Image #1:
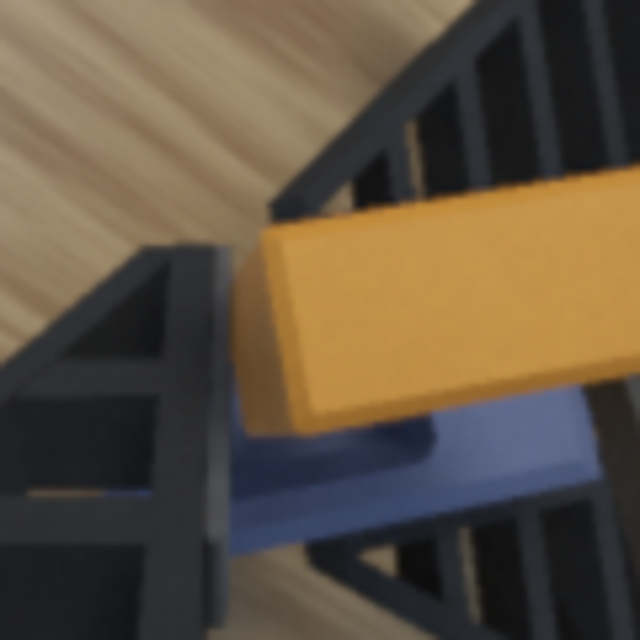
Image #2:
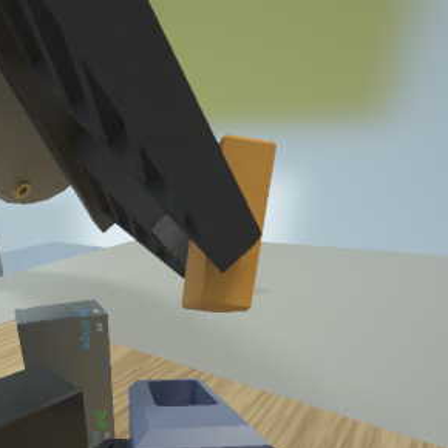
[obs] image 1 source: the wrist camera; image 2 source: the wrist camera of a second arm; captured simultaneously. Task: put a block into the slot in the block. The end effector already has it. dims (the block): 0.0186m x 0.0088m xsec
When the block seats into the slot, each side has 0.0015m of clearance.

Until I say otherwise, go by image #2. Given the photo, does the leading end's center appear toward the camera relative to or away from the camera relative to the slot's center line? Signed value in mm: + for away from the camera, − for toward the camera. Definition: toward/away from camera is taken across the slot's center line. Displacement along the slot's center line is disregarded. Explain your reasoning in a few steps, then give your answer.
Image #2: leading end at [211, 310], slot at [178, 391]
Image #1: leading end at [376, 336], slot at [291, 407]
Let g be the gap along the axis, d the offset away from image #2's camera, and s the offset to the right in image #2
s ≈ 6.2 mm
In image #2 it looks 15.6 mm out along the axis: 0.97 g + 0.24 d - 0.01 s = 15.6
In image #1 it looks 2.4 mm out along the axis: 0.21 g - 0.85 d - 0.48 s = 2.4
Solving: g = 16.7 mm, d = -2.2 mm
=> -2.2

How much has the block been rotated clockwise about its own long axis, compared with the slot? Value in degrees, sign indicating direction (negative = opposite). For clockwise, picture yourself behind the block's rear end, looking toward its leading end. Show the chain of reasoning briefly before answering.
Across its leading end, its midline runs from [191, 307] to [230, 312]
Matched to the slot, that would run from [191, 307] to [230, 312]
So it's rolled about 0°
=> 0

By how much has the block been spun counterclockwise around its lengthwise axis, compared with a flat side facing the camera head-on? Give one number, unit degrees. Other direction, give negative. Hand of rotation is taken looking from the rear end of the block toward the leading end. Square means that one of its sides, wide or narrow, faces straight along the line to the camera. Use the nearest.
+14

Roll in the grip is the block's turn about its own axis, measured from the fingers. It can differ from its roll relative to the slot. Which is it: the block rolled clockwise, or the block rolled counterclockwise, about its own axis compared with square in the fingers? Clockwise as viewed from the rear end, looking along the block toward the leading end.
Counterclockwise

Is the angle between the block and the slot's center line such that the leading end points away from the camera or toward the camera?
Toward

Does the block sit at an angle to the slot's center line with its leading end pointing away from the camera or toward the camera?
Toward

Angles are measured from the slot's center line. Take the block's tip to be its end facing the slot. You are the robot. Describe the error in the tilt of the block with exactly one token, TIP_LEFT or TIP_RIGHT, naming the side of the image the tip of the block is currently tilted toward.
TIP_LEFT

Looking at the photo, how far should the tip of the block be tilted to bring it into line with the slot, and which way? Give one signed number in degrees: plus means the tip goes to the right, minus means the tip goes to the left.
7°

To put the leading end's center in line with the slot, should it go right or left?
Left

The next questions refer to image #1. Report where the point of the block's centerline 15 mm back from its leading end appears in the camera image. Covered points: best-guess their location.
[428, 316]

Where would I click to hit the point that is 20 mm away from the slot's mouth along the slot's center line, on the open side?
[352, 446]

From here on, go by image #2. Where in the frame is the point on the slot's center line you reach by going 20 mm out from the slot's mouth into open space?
[178, 293]

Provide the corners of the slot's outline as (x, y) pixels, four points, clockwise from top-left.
[146, 381], [195, 379], [220, 404], [155, 407]

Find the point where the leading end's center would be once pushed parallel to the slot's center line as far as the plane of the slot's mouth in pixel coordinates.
[209, 394]

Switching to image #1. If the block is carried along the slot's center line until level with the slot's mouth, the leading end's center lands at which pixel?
[322, 322]
